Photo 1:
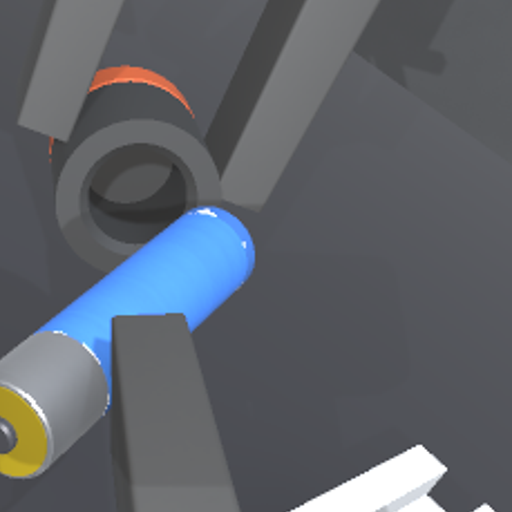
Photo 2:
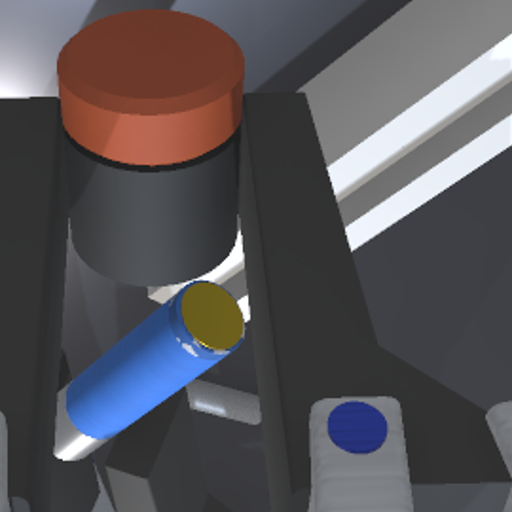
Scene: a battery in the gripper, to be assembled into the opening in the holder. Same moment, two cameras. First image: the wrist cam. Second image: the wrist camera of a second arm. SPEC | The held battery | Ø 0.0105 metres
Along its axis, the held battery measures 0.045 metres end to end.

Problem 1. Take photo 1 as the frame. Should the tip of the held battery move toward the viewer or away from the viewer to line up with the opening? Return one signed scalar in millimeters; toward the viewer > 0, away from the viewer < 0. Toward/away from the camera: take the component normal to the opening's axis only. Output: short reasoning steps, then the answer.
Photo 1: tip at (214, 248), opening at (138, 200)
Photo 2: tip at (212, 315), opening at (154, 228)
Let g be the gap along the axis, d the offset away from photo 1's camera, and s the offset to the right in photo 1
s ≈ 6.8 mm
In photo 1 it looks 7.5 mm out along the axis: 0.36 g + 0.93 d - 0.05 s = 7.5
In photo 2 it looks 11.4 mm out along the axis: 0.75 g - 0.5 d + 0.43 s = 11.4
Solving: g = 13.5 mm, d = 3.2 mm
Answer: +3.2
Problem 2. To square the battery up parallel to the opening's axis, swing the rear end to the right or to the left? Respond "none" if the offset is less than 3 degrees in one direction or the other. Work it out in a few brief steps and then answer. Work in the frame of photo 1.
Tip at (214, 248)
30 mm back along its center line: (80, 363)
If it were straight, that would be at (259, 368)
The difference has a component of 169.6 px to the left
At about 10.35 px/mm, that's 169.6 / 10.35 = 16.4 mm
Its rear end leans asin(16.4 / 30) = 33° that way, so its tip points to the right
Answer: right
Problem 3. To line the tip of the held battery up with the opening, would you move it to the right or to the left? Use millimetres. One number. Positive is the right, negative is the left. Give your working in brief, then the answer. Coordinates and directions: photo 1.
Tip at (214, 248), opening at (138, 200)
Gap along the axis ≈ 13.5 mm
Pushed straight in, it lands at (198, 206)
Its miss has a component of 55.5 px to the right
Scale that way ≈ 8.15 px/mm
Offset = 55.5 / 8.15 = 6.8 mm
Answer: -6.8
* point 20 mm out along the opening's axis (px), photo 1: (155, 264)
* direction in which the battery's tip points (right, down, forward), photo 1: [0.53, -0.47, 0.71]
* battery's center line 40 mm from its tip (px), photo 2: (77, 420)
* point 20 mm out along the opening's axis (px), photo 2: (156, 340)
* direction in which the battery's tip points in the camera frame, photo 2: [0.51, -0.49, -0.71]
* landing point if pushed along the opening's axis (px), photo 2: (214, 237)
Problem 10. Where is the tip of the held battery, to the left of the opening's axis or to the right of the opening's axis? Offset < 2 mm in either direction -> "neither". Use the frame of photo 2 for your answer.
right
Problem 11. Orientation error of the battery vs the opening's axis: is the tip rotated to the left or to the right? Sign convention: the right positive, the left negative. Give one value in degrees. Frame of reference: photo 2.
+30
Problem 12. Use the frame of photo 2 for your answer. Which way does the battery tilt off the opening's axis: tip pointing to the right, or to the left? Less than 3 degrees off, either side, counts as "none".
right
